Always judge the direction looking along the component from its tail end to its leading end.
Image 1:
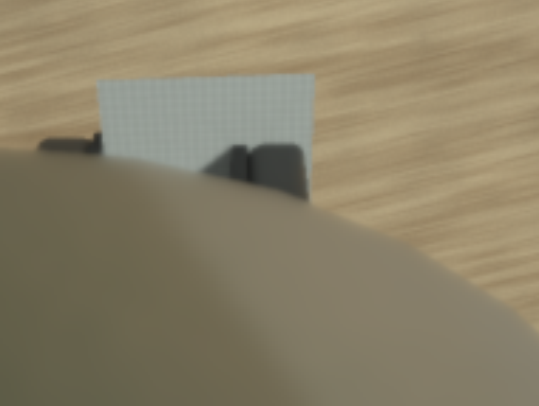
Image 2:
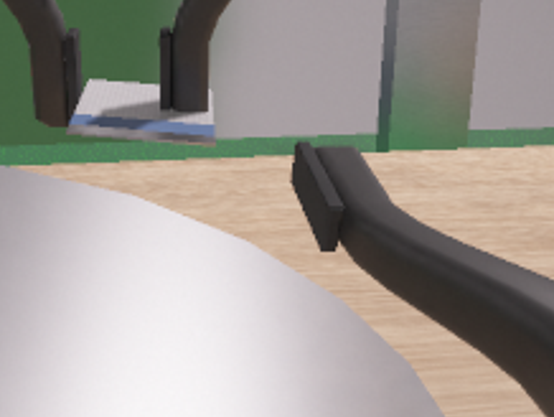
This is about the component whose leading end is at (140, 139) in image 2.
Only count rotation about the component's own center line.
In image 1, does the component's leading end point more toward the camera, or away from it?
away
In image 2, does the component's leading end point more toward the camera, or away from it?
toward
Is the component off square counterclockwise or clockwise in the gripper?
counterclockwise
